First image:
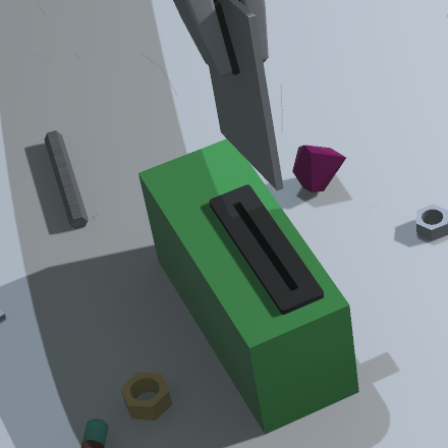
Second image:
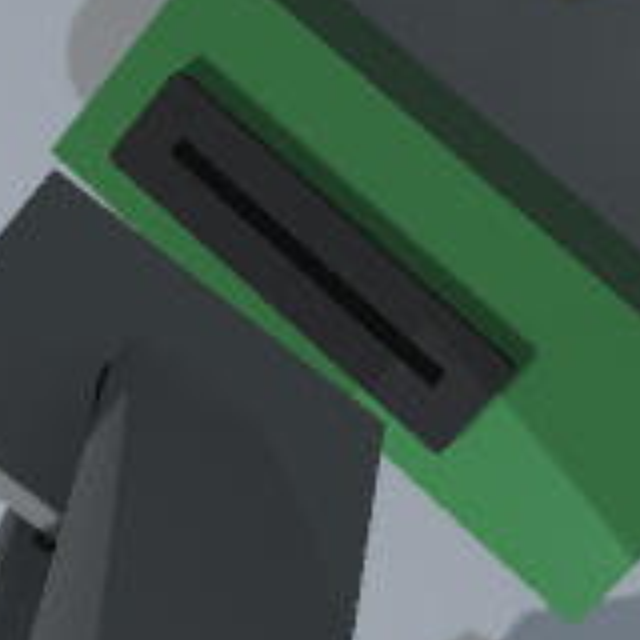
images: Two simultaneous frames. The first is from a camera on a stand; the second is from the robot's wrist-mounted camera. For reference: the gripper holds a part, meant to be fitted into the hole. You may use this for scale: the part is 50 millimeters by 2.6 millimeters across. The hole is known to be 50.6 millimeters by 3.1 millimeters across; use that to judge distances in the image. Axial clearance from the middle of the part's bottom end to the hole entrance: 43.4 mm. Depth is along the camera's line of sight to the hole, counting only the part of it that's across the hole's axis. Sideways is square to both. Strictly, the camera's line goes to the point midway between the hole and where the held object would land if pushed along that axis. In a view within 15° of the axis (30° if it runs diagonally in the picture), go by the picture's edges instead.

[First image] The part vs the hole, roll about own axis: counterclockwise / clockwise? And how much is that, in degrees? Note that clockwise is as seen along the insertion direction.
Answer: 0°
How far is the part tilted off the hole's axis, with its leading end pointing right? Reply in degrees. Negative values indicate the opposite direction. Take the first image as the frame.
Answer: 1
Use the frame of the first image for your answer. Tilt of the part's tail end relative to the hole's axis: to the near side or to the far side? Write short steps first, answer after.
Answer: If it were straight, the part would be seen about 47° from end-on
It's seen about 61° from end-on
Its tail end leans 61 - 47 = 14° to the far side, so its leading end points to the near side
=> Far side
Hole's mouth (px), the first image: (264, 245)
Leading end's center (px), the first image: (251, 160)
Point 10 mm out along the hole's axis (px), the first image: (261, 226)
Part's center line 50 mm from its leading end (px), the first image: (228, 29)
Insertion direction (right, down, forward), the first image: [0.02, 0.67, 0.74]
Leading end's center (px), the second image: (214, 303)
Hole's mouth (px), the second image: (305, 260)
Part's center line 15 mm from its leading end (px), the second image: (194, 350)
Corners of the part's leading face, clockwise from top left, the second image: (54, 167), (385, 422), (372, 437), (42, 183)
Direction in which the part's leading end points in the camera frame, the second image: [0.17, -0.30, 0.94]
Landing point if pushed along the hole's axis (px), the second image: (304, 259)
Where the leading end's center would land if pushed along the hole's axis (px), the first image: (264, 245)
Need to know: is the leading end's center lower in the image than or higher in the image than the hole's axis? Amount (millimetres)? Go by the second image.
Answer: Higher, 0.2 mm
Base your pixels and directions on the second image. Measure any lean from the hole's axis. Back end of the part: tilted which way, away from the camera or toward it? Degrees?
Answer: Toward the camera, 2°
